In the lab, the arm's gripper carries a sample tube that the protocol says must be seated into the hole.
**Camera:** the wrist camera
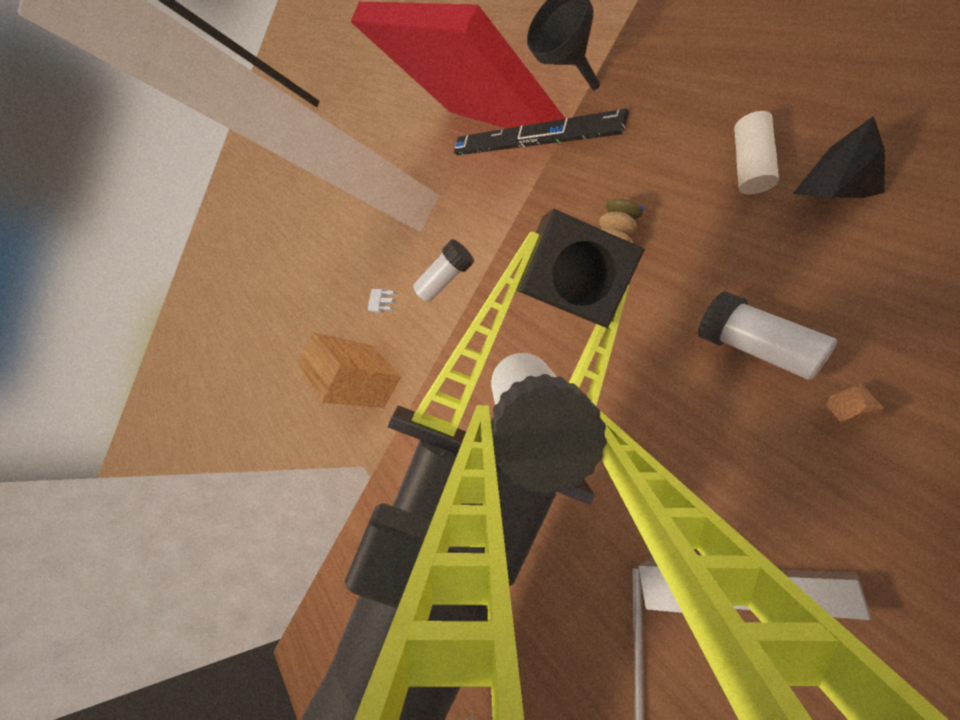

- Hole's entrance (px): [583, 273]
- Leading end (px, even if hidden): [521, 382]
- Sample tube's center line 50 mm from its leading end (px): [543, 426]
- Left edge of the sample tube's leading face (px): [494, 382]
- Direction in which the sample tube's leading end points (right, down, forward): [-0.03, -0.21, 0.98]
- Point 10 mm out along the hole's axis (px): [590, 274]
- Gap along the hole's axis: 25 mm
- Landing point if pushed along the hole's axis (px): [514, 367]
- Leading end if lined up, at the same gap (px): [601, 274]

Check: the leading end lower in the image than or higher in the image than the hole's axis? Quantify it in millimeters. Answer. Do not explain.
Lower, 43 mm

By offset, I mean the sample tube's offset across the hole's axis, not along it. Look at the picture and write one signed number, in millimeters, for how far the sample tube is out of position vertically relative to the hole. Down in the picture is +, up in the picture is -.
+43 mm

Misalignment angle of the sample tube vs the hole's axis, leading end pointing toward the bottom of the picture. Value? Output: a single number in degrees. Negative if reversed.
0
